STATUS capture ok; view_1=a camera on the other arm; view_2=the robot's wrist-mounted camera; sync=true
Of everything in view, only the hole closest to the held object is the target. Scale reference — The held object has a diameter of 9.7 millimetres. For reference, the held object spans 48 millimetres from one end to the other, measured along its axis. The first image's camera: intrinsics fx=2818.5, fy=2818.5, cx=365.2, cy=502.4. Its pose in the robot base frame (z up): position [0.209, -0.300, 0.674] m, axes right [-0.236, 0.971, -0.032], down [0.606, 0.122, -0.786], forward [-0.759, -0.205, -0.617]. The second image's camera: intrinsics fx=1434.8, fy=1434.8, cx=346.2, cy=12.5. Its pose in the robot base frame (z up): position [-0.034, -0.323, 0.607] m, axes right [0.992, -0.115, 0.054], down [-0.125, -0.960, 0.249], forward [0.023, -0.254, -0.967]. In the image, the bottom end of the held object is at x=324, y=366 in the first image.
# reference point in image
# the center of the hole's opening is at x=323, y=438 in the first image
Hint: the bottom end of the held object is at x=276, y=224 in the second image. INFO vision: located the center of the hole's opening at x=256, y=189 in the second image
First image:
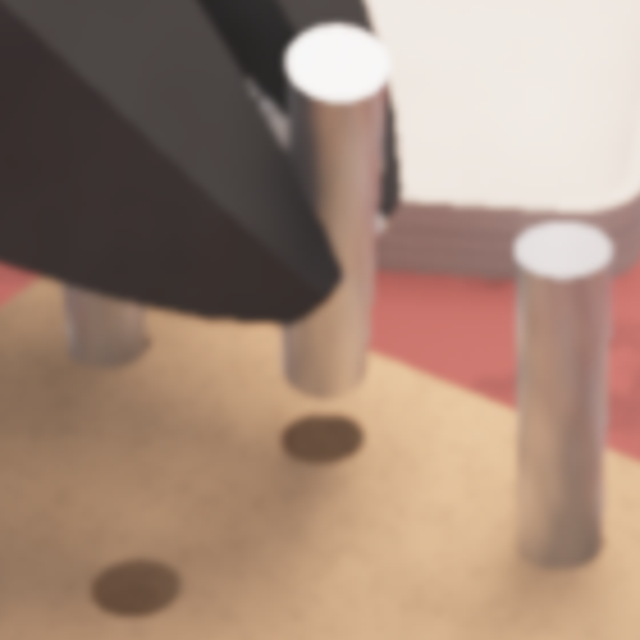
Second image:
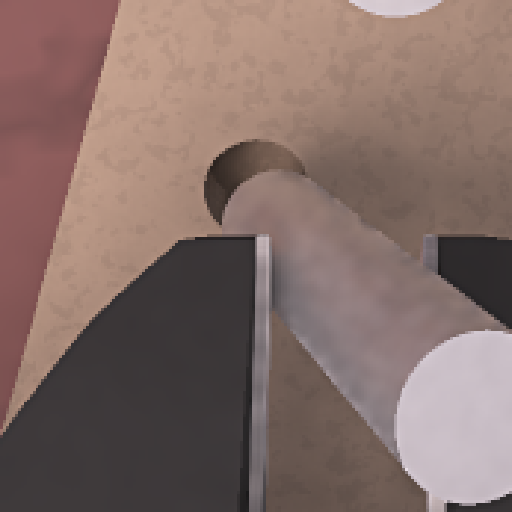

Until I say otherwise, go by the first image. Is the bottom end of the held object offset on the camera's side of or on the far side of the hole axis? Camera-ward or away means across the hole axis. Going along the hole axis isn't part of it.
Camera's side
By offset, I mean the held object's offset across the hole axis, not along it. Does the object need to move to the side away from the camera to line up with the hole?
Yes
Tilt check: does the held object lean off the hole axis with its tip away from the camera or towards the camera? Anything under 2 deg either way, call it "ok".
Away
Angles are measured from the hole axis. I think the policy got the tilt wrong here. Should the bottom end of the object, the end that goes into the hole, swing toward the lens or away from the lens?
toward
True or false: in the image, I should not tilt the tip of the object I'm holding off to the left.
True
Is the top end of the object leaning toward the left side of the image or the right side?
Right side
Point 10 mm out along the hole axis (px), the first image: x=319, y=367
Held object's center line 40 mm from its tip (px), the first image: x=336, y=116
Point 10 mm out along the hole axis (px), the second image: x=256, y=231
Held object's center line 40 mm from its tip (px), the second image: x=433, y=373
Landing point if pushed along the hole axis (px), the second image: x=276, y=176
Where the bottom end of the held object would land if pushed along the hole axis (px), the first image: x=328, y=449
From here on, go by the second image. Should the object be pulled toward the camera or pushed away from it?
pushed
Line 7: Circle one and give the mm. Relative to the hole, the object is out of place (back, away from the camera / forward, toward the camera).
Forward, toward the camera, 1.4 mm
